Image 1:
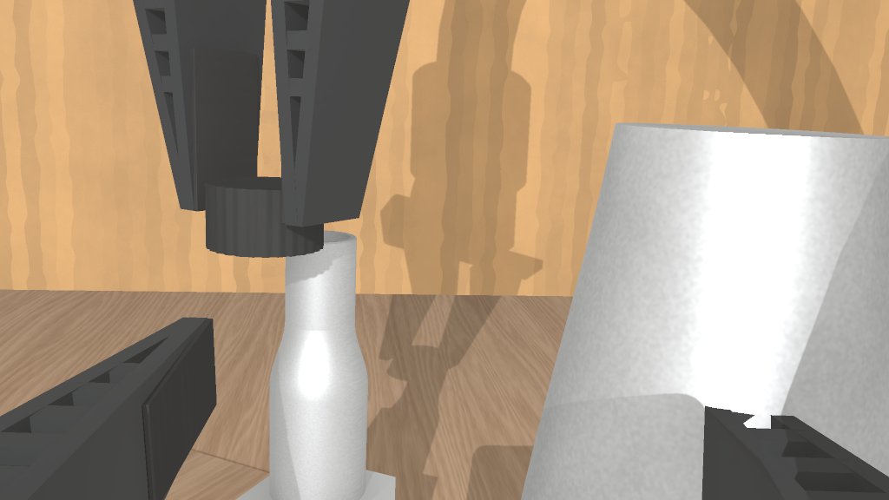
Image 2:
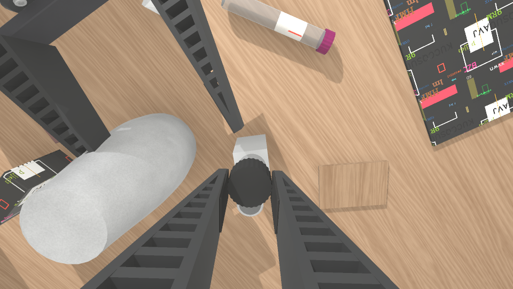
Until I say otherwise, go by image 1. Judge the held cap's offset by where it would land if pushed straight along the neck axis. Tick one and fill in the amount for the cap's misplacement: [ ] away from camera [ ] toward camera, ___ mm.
Toward camera, 12 mm

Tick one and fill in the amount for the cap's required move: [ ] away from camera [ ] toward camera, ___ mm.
Away from camera, 12 mm

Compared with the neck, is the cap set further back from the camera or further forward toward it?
Further forward

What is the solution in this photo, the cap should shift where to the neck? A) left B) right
B

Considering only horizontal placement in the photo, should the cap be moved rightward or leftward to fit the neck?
It should be moved rightward.
